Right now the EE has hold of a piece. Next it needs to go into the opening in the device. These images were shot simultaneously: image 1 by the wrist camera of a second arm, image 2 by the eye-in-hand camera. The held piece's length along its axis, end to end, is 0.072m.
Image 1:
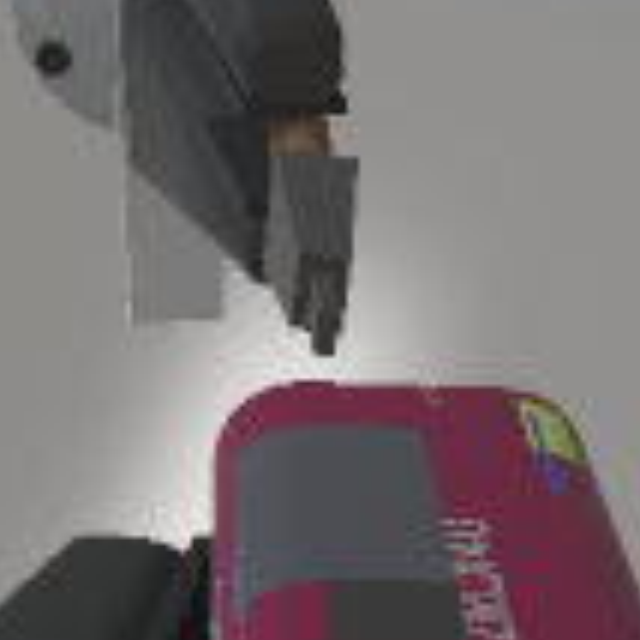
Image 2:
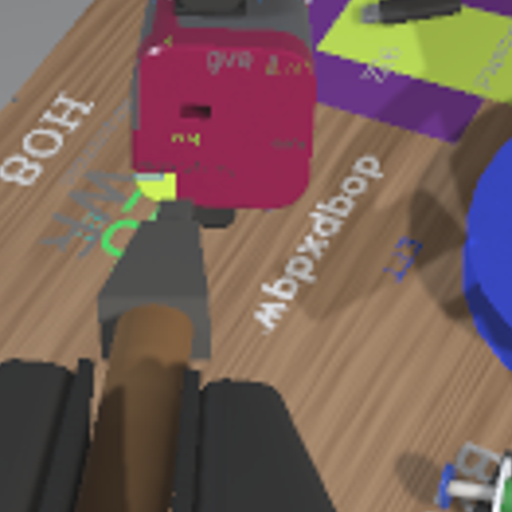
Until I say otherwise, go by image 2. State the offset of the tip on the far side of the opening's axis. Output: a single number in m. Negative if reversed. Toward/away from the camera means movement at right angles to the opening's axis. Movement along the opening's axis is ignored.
-0.0006
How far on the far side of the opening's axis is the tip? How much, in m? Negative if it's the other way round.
-0.0006
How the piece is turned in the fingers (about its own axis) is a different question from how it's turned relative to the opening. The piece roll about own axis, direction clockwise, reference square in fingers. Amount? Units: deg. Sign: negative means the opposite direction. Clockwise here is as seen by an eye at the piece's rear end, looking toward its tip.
-7
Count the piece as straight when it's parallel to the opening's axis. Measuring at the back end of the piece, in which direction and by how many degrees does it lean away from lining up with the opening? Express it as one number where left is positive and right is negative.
+2°
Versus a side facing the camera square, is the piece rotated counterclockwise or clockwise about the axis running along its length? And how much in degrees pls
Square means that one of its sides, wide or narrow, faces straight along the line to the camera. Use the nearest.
Unclear from this view: somewhere between 4° clockwise and 30° counterclockwise. A closer look or another angle would help.
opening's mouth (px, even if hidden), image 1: (357, 507)
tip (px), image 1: (326, 333)
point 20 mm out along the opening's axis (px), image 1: (340, 389)
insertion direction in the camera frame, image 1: [0.14, 0.43, -0.89]
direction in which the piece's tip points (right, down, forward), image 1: [0.15, 0.46, -0.88]
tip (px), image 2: (176, 204)
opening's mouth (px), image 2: (195, 112)
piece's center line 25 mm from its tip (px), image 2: (156, 317)
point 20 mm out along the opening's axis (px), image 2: (189, 178)
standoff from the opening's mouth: 0.0281 m
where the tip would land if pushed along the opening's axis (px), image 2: (186, 107)
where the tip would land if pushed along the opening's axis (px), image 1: (347, 490)
